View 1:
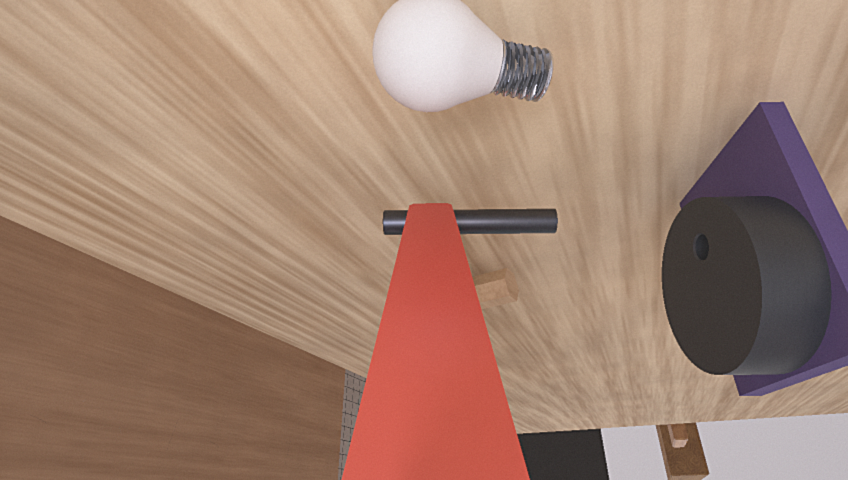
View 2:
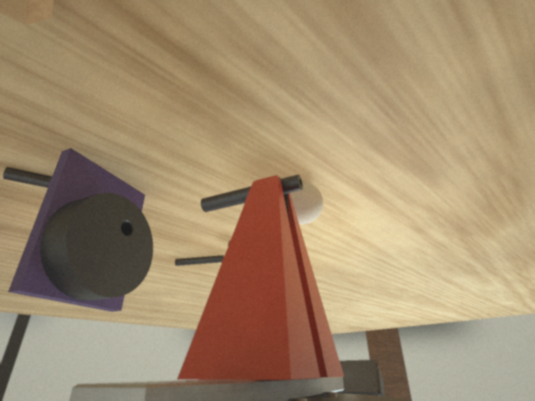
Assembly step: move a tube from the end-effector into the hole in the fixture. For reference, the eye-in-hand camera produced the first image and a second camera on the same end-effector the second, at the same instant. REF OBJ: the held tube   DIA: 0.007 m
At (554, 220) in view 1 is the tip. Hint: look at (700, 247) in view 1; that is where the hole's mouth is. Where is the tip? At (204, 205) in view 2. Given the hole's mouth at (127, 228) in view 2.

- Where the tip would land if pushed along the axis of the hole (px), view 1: (703, 218)
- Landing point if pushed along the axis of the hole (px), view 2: (137, 220)
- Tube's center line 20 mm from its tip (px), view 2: (241, 196)
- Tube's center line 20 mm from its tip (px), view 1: (483, 221)
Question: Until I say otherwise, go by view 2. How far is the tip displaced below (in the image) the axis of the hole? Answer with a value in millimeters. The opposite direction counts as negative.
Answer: -3
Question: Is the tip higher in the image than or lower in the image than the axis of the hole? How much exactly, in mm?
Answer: 3 mm higher
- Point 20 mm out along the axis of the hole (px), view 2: (159, 221)
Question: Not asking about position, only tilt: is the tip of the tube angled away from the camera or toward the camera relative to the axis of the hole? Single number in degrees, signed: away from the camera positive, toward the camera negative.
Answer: 0
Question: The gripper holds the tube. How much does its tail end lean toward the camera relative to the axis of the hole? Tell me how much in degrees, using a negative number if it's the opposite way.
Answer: 0
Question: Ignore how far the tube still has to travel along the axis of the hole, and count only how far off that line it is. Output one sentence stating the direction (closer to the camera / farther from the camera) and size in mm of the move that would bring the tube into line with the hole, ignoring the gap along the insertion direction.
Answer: Move it 8 mm closer to the camera.
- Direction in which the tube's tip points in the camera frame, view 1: [1.00, -0.01, -0.02]
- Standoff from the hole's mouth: 41 mm
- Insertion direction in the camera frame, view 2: [-0.91, 0.20, 0.35]
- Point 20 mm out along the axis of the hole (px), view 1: (629, 248)
